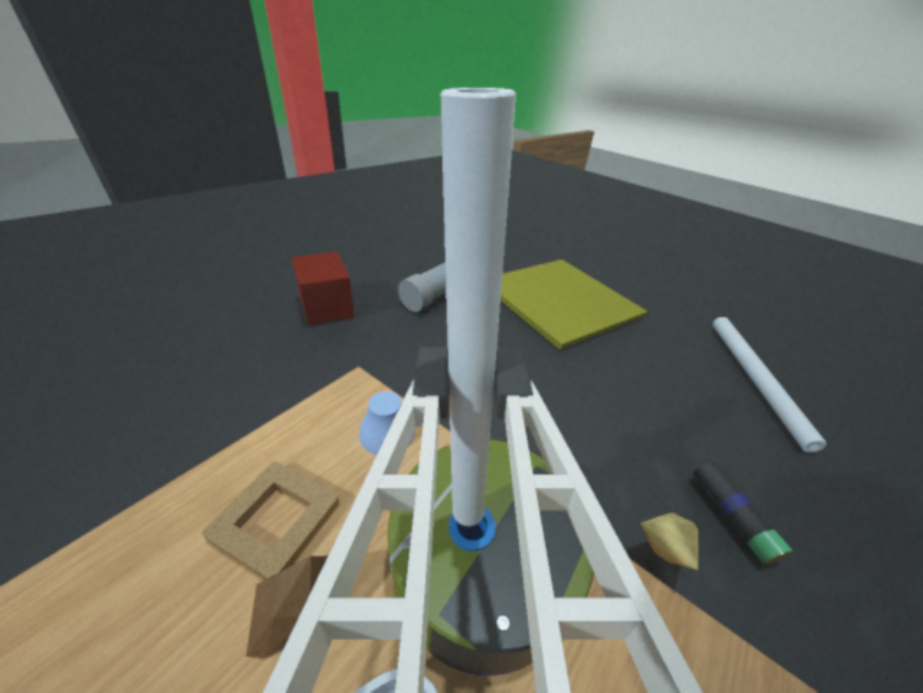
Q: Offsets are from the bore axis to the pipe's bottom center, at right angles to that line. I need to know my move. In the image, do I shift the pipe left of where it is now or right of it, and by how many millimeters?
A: Right of it, 3 mm
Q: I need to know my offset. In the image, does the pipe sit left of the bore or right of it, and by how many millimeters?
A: Left of it, 3 mm
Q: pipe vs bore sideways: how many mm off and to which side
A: 3 mm, left
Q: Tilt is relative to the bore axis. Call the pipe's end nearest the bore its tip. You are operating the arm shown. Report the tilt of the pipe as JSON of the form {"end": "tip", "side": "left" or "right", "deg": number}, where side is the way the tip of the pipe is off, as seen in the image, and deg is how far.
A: {"end": "tip", "side": "right", "deg": 4}
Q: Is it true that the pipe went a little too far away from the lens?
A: Yes
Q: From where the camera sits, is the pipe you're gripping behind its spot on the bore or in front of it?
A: Behind
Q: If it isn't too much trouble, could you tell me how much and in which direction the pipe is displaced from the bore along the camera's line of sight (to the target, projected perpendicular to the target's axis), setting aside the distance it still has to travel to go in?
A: 1 mm away from the camera
